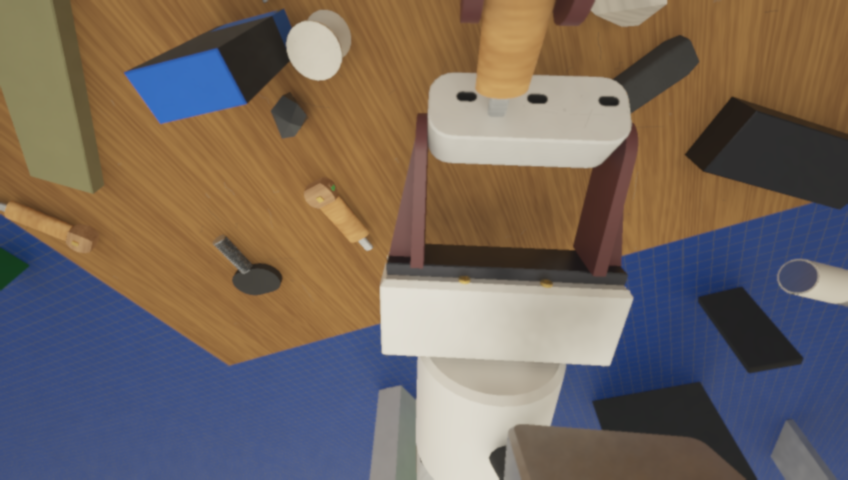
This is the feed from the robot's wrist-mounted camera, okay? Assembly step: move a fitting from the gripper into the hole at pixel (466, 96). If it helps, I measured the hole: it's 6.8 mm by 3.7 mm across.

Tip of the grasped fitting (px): (496, 113)
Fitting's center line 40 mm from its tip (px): (518, 4)
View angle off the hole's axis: 38°
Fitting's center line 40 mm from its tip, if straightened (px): (526, 9)
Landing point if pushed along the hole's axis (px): (496, 113)
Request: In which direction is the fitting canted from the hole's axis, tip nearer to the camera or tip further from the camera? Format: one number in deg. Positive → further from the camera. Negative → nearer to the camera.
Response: -1
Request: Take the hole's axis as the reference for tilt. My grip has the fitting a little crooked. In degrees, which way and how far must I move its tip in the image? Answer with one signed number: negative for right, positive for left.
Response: 3°
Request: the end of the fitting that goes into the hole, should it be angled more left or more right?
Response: left
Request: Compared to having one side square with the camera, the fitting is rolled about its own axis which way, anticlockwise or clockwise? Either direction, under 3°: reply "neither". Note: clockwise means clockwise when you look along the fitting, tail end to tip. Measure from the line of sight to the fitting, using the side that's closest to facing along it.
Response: Anticlockwise
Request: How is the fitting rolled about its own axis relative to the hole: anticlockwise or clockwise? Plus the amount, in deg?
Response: 0°
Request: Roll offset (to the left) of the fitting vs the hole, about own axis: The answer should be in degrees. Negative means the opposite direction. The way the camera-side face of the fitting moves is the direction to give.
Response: 0
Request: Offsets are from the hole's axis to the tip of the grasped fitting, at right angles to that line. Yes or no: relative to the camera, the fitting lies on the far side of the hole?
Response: No
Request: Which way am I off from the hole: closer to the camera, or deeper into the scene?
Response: Closer to the camera.
